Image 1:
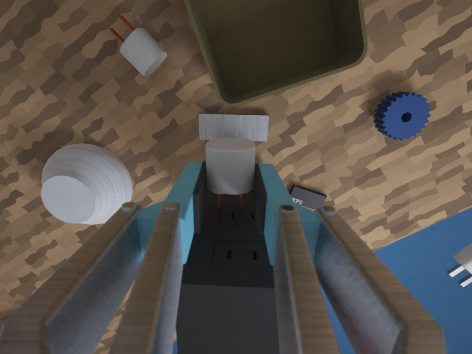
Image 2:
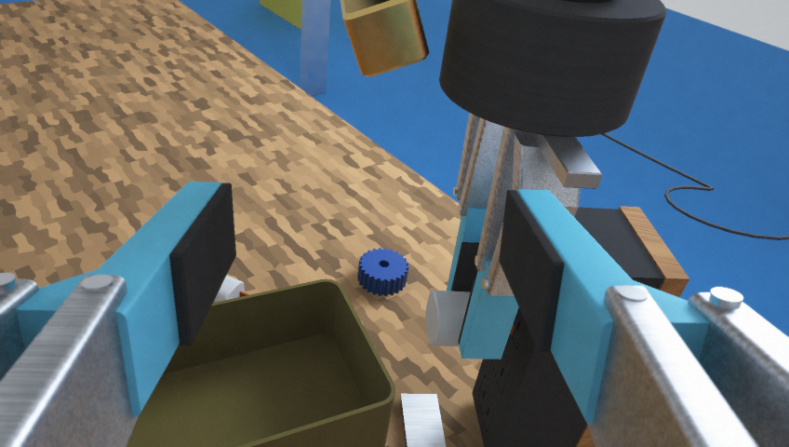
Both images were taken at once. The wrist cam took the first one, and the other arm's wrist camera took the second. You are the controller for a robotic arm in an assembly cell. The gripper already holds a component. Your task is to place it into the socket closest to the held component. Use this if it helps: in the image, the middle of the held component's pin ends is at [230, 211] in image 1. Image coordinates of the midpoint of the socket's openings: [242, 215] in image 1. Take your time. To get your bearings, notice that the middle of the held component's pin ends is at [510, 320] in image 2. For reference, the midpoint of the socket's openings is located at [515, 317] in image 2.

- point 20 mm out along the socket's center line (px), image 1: [243, 187]
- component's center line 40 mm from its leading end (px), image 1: [230, 148]
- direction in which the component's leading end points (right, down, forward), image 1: [-0.02, 0.91, 0.41]
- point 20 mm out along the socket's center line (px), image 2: [479, 316]
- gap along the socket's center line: 6.2 mm
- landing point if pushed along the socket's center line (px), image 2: [521, 321]
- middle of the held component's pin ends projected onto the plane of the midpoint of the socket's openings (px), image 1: [229, 220]

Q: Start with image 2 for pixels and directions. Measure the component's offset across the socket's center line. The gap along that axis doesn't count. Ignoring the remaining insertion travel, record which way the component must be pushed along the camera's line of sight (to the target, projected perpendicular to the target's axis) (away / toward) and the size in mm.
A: Away, 9.6 mm

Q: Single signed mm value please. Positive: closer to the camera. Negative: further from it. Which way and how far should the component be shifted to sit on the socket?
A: -9.6

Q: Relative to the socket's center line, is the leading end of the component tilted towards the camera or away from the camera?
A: away

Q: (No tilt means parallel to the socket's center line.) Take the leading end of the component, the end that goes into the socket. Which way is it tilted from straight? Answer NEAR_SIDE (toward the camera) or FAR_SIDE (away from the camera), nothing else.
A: FAR_SIDE

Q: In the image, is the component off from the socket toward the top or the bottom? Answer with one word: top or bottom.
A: bottom

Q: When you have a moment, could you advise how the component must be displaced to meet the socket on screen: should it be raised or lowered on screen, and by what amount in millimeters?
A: Raised, 1.7 mm
